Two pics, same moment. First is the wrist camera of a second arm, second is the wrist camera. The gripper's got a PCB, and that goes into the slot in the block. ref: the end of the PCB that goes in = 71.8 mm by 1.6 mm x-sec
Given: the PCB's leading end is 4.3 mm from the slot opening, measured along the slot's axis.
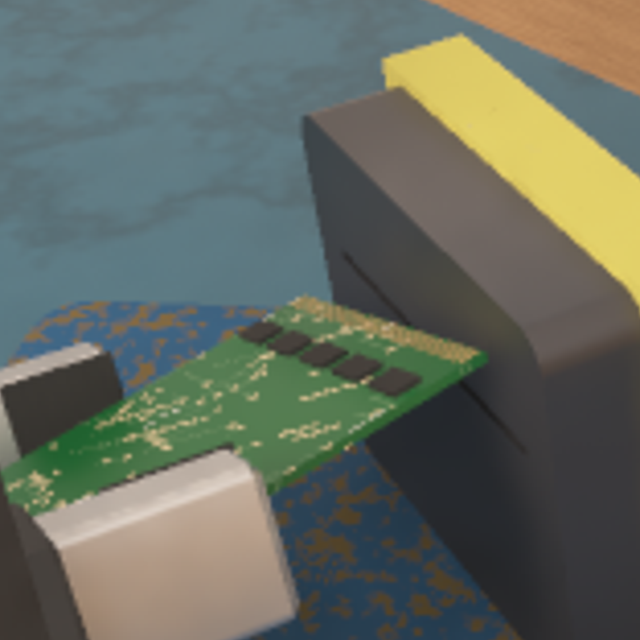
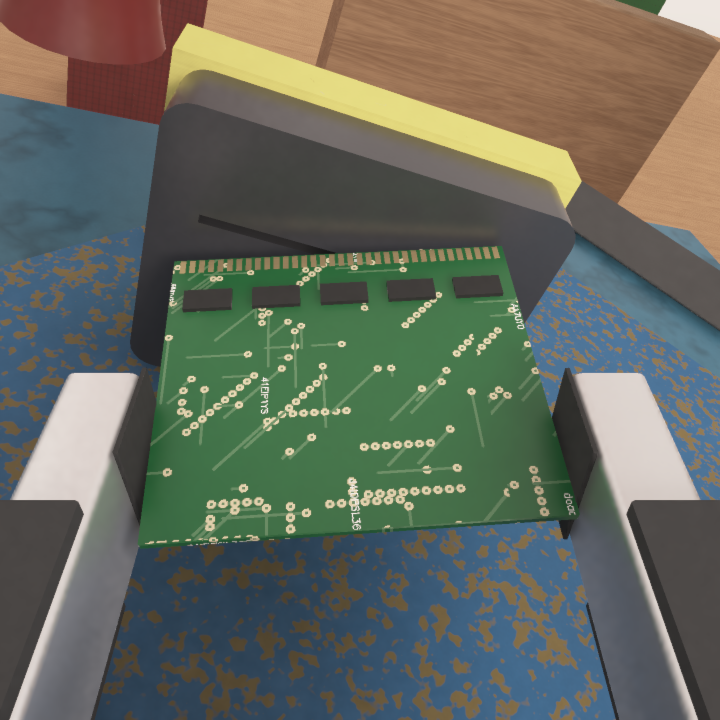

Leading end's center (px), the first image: (389, 324)
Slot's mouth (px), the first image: (428, 345)
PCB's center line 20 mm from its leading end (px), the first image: (287, 385)
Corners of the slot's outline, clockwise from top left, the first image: (343, 250), (523, 445), (525, 456), (345, 260)
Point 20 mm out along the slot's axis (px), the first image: (316, 386)
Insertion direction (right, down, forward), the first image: [0.86, -0.34, 0.38]
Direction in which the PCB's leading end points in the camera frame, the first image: [0.77, -0.51, 0.39]
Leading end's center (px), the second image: (340, 255)
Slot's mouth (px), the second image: (355, 262)
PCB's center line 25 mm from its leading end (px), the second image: (347, 343)
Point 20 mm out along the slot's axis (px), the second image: (354, 317)
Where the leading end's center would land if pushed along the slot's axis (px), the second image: (340, 244)
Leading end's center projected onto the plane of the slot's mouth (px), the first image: (413, 315)

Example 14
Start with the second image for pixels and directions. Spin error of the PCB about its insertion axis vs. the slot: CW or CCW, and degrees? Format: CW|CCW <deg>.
CCW 18

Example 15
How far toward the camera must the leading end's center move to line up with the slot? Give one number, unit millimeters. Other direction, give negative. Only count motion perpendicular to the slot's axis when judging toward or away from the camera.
-4.6

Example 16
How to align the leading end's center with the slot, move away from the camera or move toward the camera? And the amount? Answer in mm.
4.6 mm away

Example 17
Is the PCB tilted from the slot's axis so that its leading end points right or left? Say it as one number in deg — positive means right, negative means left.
-5

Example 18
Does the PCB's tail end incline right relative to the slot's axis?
Yes

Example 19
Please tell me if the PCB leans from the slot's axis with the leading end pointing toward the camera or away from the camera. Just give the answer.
Toward

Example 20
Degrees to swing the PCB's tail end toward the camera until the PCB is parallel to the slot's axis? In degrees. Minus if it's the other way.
10

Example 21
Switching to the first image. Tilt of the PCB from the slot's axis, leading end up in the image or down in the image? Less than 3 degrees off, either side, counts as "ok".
Up

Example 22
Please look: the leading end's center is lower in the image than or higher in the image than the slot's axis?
Higher

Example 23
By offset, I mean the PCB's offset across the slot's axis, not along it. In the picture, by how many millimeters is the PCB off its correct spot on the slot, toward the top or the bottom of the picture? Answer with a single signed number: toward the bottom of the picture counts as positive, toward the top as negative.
-5.5 mm
